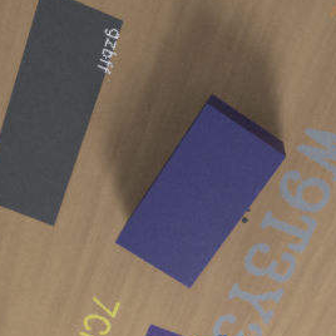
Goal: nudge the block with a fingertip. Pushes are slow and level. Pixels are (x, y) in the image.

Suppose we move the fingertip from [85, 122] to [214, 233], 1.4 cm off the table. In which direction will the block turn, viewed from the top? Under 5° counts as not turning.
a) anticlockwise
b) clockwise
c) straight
a
